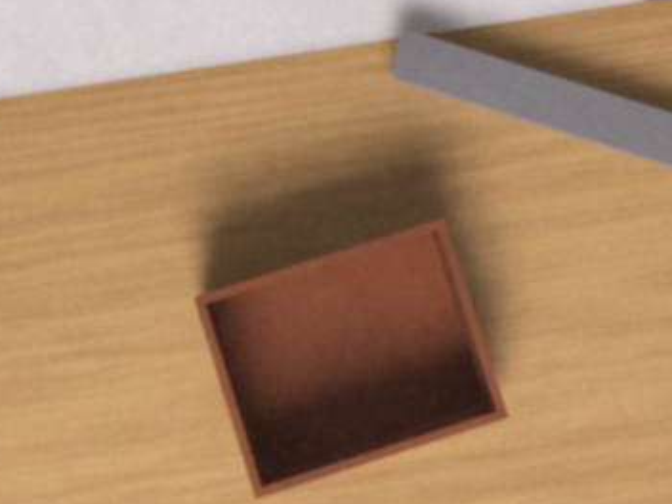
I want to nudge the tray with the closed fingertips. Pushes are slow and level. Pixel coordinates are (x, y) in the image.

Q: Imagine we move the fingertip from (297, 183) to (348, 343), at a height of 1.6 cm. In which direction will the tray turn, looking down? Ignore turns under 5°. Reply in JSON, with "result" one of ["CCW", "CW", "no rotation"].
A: {"result": "no rotation"}
